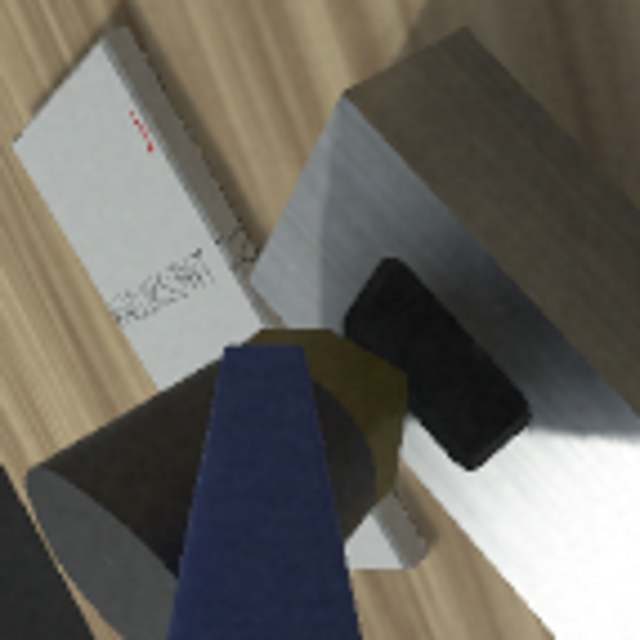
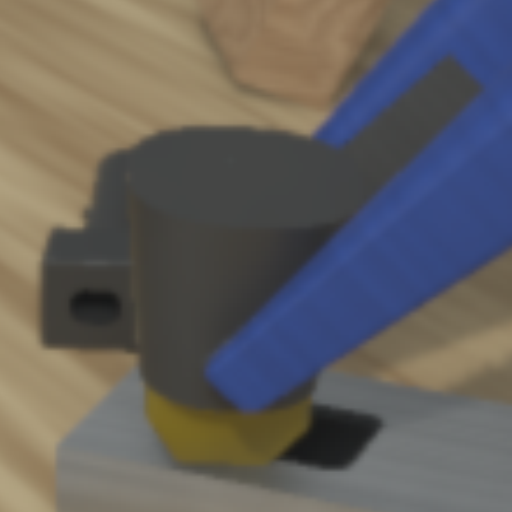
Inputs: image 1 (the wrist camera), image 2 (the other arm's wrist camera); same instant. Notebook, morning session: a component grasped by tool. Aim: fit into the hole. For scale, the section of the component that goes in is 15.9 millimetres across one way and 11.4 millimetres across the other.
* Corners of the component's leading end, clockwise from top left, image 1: (324, 326), (407, 374), (405, 425), (327, 377)
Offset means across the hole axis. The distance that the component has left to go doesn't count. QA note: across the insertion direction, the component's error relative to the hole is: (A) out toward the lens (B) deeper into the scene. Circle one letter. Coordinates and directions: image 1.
B
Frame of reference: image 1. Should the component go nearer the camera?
Yes
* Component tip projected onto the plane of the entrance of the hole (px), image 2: (219, 451)
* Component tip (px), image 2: (219, 445)
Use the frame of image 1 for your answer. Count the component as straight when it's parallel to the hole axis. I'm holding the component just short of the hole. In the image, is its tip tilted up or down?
Up
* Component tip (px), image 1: (365, 375)
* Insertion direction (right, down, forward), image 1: [0.73, -0.51, 0.46]
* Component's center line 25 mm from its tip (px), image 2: (240, 221)
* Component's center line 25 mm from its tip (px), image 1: (167, 547)
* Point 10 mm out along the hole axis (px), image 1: (349, 427)
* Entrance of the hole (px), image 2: (283, 428)
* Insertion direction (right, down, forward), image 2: [0.01, 0.93, 0.37]
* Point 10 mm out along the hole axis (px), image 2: (286, 338)
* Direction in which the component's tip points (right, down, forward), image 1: [0.68, -0.59, 0.43]
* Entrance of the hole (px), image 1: (430, 367)
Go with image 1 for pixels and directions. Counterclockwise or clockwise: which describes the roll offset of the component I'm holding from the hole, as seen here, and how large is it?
Counterclockwise, 25°.
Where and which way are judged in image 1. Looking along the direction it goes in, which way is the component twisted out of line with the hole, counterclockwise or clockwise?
It's twisted 25° counterclockwise out of line.
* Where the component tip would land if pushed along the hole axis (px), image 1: (370, 372)
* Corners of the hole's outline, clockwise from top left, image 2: (228, 390), (378, 419), (340, 468), (186, 437)
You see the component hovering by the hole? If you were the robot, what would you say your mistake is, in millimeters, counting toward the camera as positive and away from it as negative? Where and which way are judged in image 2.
+6 mm
